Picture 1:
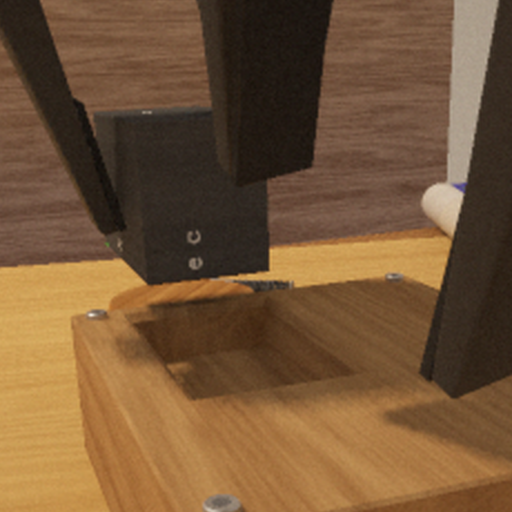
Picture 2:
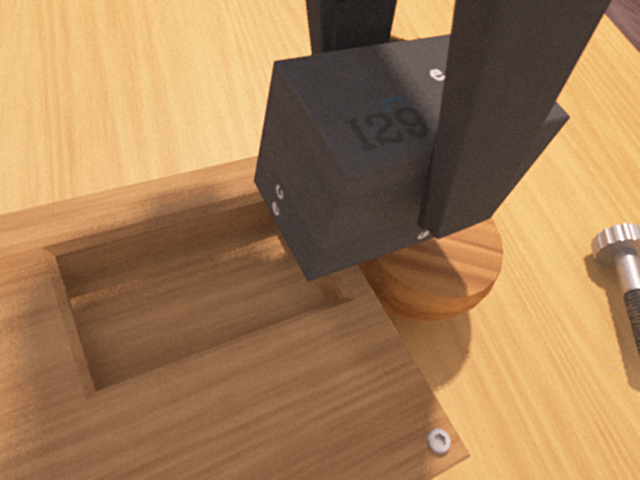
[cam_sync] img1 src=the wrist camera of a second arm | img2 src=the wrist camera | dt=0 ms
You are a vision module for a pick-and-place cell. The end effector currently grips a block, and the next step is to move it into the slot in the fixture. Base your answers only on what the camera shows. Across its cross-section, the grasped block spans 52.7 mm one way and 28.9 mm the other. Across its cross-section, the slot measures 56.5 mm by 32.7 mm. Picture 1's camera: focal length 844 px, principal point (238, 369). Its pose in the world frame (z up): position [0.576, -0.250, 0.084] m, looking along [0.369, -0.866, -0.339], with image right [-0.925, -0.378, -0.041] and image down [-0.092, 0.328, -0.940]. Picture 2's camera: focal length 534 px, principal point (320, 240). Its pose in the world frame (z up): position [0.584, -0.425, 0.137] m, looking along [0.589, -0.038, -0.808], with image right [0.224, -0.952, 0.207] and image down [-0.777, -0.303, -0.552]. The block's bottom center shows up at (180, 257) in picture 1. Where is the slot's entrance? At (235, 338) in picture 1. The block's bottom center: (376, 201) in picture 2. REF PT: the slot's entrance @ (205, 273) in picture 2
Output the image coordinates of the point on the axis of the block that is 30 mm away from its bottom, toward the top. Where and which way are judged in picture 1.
(172, 134)
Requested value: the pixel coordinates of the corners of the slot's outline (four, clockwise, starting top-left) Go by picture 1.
(132, 315), (262, 298), (365, 369), (197, 395)
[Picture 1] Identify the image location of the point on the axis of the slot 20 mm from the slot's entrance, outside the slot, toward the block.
(231, 245)
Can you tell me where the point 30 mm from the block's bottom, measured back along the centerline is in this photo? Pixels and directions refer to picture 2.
(420, 109)
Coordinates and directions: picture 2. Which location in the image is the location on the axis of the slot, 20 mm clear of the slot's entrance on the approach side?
(208, 222)
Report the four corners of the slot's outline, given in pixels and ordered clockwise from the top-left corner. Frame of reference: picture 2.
(53, 251), (287, 189), (346, 294), (94, 388)
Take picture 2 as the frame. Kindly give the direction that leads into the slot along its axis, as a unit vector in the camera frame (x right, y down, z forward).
[-0.21, 0.55, 0.81]
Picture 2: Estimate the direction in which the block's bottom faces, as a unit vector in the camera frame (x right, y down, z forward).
[-0.21, 0.55, 0.81]
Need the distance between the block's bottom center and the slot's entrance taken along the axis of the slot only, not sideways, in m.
0.0093 m
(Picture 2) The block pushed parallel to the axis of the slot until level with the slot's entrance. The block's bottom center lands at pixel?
(365, 223)
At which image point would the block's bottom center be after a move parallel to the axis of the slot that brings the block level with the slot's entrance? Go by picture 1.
(182, 292)
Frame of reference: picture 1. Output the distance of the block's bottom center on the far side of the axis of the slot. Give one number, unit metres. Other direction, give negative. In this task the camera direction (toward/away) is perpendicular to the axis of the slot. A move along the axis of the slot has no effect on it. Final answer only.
0.0417
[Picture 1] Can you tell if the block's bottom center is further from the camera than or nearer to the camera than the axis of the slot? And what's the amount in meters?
Further, 0.0417 m
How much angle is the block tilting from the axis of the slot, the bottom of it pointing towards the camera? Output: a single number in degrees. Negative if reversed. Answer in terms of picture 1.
0
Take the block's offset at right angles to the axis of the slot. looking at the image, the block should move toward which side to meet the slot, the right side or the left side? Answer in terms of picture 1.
the right side
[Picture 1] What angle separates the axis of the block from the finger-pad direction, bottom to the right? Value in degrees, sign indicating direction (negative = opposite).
-15
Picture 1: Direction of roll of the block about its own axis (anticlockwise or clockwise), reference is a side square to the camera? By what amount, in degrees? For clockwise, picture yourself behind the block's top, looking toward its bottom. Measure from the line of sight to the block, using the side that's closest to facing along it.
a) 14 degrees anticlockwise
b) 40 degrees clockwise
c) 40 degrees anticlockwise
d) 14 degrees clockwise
a
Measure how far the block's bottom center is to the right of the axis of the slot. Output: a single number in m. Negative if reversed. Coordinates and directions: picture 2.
0.0333
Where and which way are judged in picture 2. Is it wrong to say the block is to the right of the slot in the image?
No
